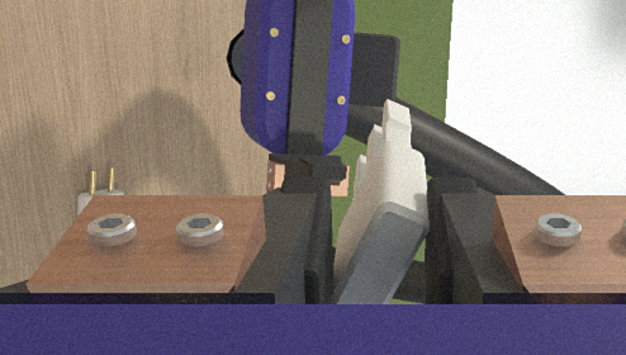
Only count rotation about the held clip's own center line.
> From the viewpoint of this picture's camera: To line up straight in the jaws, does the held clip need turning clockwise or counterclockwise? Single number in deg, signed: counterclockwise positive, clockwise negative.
24
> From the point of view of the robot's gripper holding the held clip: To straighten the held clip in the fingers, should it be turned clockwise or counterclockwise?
counterclockwise
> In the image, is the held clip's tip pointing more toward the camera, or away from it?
away
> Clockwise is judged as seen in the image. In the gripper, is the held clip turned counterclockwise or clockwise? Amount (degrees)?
24 deg clockwise
